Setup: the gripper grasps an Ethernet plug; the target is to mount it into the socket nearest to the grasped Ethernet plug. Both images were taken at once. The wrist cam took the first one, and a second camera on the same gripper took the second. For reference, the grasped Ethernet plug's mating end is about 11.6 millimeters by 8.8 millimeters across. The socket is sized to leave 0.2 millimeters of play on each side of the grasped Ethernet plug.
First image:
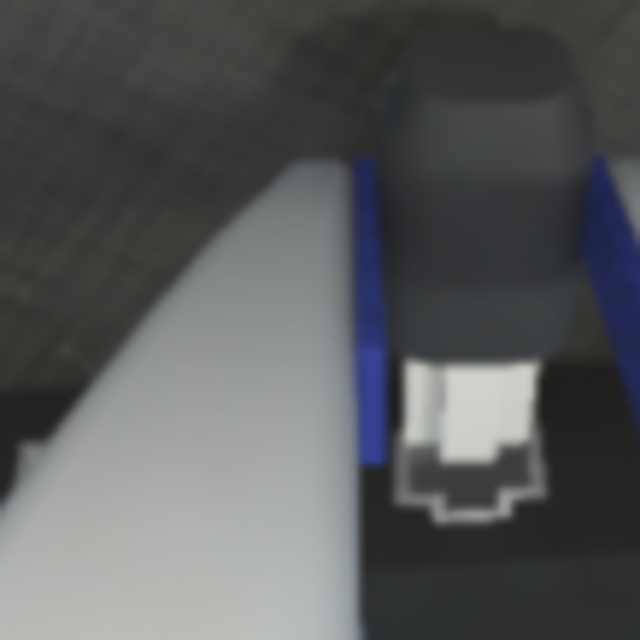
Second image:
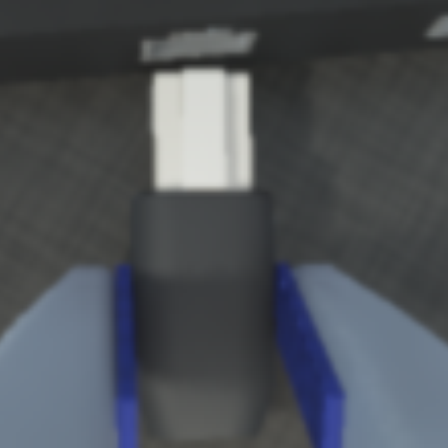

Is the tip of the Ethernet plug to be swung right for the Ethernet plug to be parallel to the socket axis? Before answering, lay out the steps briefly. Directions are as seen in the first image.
Tip at (465, 417)
30 mm back along its center line: (481, 198)
If it were straight, that would be at (451, 198)
The difference has a component of 29.5 px right
At about 11.8 px/mm, that's 29.5 / 11.8 = 2.5 mm
Its tail end leans asin(2.5 / 30) = 5° that way, so its tip points left
So: Yes
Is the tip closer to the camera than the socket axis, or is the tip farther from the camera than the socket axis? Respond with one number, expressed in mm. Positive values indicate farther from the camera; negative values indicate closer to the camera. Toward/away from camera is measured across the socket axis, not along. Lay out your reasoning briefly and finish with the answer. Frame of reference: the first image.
The first image: tip at (465, 417), socket at (469, 464)
The second image: tip at (199, 79), socket at (197, 46)
Let g be the gap along the axis, d the offset away from the first image's camera, and s the offset to the right in the first image
s ≈ -0.1 mm
In the first image it looks 4.6 mm out along the axis: 0.6 g + 0.8 d = 4.6
In the second image it looks 4.2 mm out along the axis: 0.97 g + 0.25 d - 0.03 s = 4.2
Solving: g = 3.5 mm, d = 3.1 mm
So: 3.1
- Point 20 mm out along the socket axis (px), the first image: (461, 330)
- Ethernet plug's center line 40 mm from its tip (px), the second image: (203, 396)
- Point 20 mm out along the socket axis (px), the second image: (213, 204)
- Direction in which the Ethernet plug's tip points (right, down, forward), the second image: [0.00, -0.96, 0.27]
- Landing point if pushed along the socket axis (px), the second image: (196, 52)
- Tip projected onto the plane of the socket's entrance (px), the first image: (466, 439)
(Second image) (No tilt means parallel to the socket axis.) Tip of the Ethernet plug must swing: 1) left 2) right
1
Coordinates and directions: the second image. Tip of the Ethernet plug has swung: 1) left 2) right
2
